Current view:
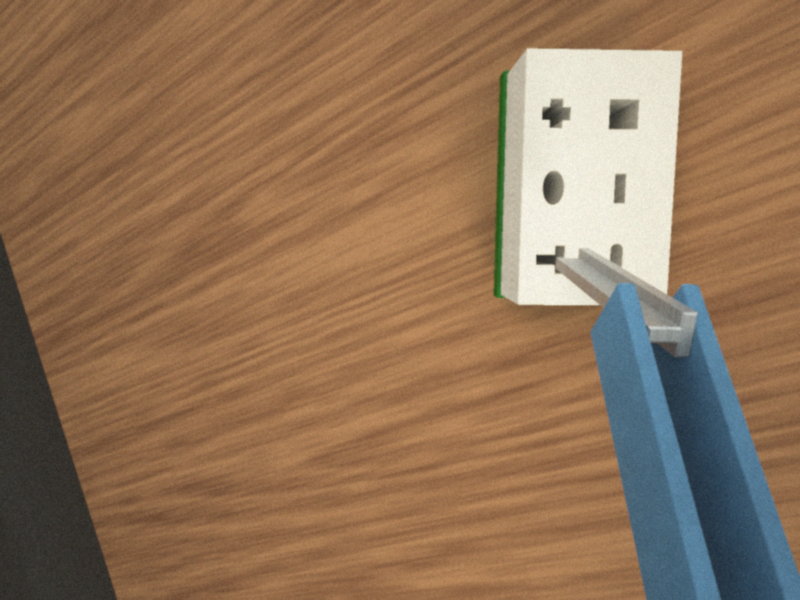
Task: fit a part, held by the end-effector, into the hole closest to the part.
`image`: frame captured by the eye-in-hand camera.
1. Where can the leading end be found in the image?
(571, 263)
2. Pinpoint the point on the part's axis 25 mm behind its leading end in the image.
(600, 284)
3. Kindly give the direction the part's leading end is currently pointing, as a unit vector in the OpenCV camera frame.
[-0.03, -0.28, 0.96]
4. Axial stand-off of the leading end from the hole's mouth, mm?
23 mm
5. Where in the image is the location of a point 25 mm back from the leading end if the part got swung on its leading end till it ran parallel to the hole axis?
(600, 268)
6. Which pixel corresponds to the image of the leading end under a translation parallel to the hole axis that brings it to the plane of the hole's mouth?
(550, 259)
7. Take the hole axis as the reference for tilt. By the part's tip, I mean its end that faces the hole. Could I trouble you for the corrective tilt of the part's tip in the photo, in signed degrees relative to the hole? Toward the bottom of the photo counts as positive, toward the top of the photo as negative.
+10°
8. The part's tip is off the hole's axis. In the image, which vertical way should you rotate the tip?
Down
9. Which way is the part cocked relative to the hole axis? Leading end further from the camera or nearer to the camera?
nearer
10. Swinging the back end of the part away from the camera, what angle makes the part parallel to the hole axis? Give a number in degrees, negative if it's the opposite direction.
-2
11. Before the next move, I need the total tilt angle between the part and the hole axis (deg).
10°
